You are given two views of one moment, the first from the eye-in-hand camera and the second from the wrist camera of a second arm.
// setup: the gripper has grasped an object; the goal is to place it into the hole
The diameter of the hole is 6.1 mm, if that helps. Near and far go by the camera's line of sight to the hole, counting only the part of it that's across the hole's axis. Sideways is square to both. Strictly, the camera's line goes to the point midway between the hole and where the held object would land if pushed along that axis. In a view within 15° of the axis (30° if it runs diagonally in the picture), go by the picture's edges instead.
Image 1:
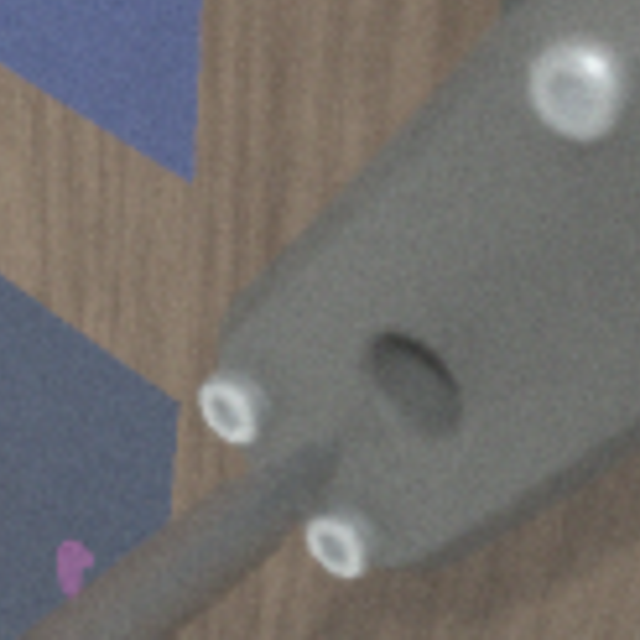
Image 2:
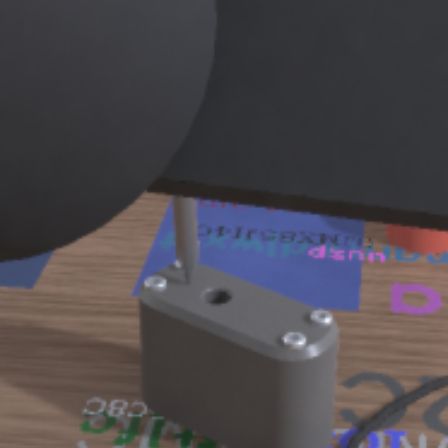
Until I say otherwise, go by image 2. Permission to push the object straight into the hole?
No. Swing the object's back end 2.7 deg right, pivoting on its tip. Move the object 6.1 mm right and 4.9 mm to the near side. Then slide it straight in.
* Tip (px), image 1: (338, 439)
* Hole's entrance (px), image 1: (408, 387)
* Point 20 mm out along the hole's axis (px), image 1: (127, 600)
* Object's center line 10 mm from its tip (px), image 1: (214, 544)
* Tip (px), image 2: (189, 283)
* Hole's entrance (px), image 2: (216, 295)
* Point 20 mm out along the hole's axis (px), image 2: (217, 216)
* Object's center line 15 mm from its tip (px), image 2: (185, 226)
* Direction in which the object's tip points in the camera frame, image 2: [-0.03, 0.88, 0.47]
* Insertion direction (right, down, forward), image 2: [-0.08, 0.89, 0.44]
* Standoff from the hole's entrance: 0.2 mm
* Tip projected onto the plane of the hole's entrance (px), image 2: (189, 284)
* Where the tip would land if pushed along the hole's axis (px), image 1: (340, 437)

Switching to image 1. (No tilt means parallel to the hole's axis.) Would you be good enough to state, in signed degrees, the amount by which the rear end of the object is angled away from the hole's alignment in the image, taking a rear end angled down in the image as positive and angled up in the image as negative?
+2.7°

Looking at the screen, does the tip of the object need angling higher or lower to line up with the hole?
Lower
